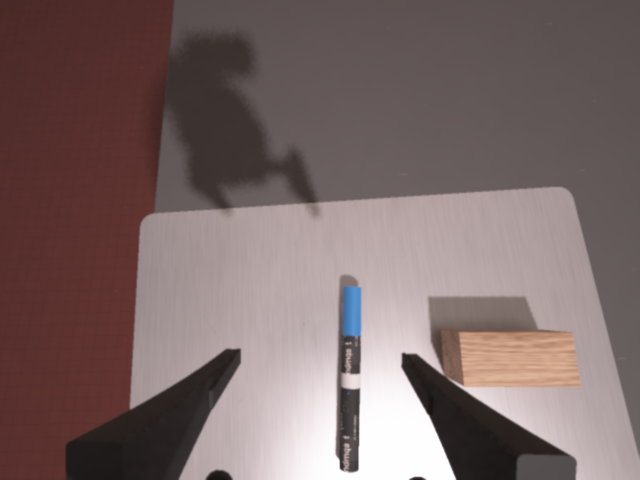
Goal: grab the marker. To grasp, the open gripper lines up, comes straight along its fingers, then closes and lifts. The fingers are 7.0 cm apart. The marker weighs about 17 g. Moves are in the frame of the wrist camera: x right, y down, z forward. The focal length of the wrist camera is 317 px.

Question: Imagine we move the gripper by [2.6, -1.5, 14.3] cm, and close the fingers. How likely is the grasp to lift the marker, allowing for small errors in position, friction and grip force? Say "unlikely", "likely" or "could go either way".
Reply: could go either way

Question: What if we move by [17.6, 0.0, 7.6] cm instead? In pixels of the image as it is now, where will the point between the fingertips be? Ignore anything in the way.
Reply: [580, 316]

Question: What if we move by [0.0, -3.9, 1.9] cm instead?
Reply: [320, 266]

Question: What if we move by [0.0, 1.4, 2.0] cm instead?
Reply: [320, 370]

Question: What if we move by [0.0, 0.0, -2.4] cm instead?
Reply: [321, 382]

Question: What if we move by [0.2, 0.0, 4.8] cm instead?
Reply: [324, 327]

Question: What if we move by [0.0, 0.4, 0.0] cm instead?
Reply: [320, 365]

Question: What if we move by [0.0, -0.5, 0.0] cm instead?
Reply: [320, 347]

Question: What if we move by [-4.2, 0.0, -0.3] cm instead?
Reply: [222, 360]
